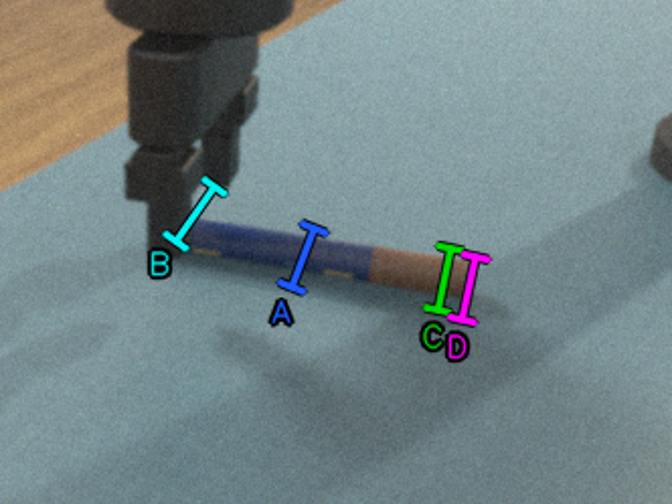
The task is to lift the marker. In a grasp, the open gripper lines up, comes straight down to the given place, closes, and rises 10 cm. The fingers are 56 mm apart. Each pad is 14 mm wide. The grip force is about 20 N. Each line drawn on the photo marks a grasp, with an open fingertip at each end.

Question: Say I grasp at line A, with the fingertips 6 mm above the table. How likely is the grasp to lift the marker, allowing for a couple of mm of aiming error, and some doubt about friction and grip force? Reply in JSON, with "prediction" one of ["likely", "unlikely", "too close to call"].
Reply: {"prediction": "likely"}
